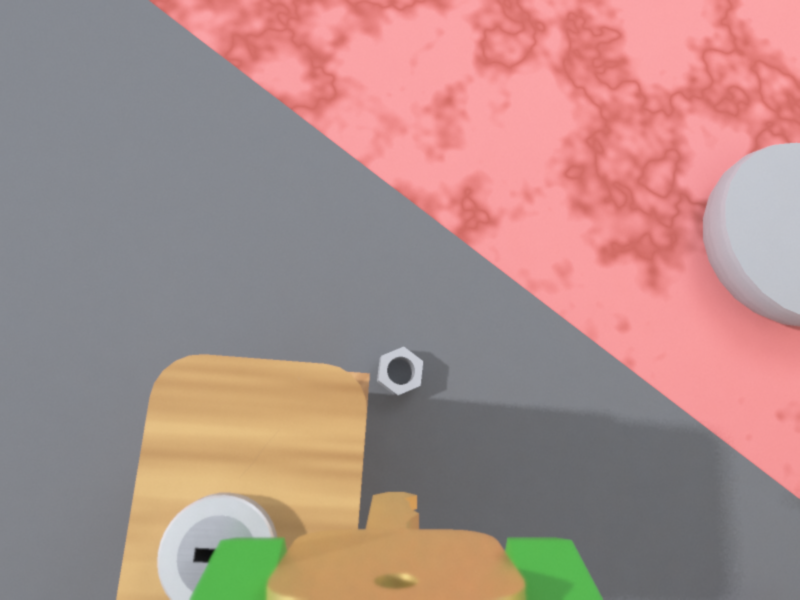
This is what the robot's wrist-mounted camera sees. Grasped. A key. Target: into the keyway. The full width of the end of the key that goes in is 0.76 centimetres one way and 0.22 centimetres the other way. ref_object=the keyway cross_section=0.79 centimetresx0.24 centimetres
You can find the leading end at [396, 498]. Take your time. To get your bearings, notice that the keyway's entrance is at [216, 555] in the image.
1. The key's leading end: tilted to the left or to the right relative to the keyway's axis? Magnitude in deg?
right, 6°
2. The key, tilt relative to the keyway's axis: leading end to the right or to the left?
right
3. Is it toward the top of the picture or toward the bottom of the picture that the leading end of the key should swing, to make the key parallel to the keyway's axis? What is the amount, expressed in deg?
down, 4°
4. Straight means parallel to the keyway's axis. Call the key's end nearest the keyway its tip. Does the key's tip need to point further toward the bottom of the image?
Yes
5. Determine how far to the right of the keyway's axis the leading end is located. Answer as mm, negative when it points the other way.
31
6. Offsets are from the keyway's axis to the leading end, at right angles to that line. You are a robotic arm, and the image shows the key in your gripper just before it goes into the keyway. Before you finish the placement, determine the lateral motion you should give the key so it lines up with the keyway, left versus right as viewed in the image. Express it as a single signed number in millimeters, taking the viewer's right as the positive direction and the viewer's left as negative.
-31 mm
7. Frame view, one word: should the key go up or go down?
down
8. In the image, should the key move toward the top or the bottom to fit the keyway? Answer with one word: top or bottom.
bottom
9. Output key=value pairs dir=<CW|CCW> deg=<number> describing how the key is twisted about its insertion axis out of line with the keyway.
dir=CCW deg=4
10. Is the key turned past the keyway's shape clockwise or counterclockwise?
counterclockwise
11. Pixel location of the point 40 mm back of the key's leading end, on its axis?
[396, 576]
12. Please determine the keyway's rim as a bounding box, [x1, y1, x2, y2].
[192, 547, 240, 564]
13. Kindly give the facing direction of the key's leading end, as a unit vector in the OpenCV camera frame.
[0.00, 0.15, 0.99]
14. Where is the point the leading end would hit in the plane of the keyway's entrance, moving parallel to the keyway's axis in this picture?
[390, 492]
